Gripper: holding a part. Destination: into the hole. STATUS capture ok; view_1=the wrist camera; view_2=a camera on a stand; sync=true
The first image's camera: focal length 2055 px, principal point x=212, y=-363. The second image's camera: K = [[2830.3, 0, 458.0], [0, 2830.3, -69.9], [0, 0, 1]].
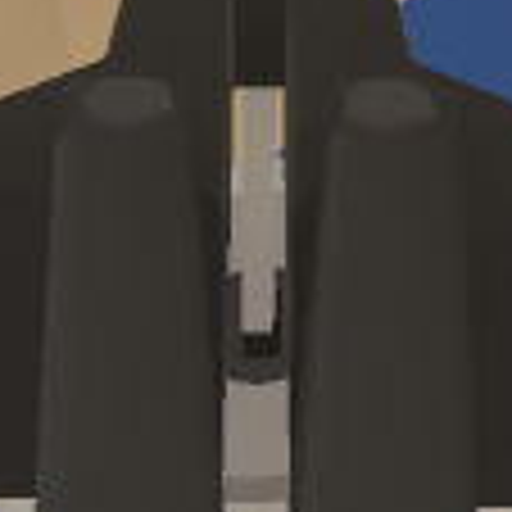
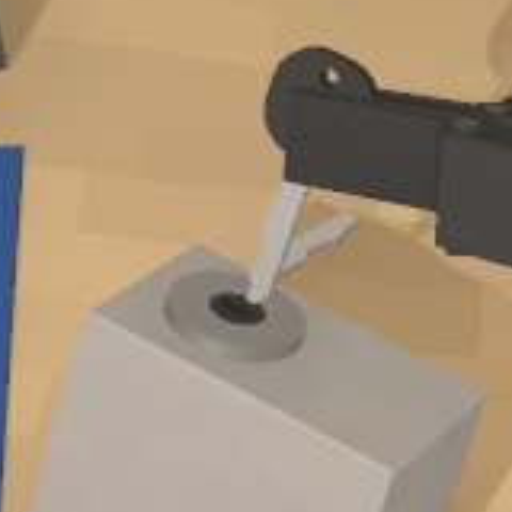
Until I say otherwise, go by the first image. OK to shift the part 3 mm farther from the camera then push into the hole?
No. Tilt the part's rear end 6° left, pivoting on its tip. Then make that move, and slide it straight in.
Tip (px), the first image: x=257, y=323
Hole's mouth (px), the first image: x=260, y=323
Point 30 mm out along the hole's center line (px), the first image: x=220, y=69
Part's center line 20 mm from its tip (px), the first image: x=258, y=156
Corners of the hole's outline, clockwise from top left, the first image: x=242, y=292, x=280, y=289, x=280, y=356, x=241, y=359
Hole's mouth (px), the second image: x=237, y=309
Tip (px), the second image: x=253, y=300
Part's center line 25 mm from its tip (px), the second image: x=290, y=195
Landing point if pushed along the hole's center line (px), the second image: x=249, y=315
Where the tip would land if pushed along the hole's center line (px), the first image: x=261, y=351
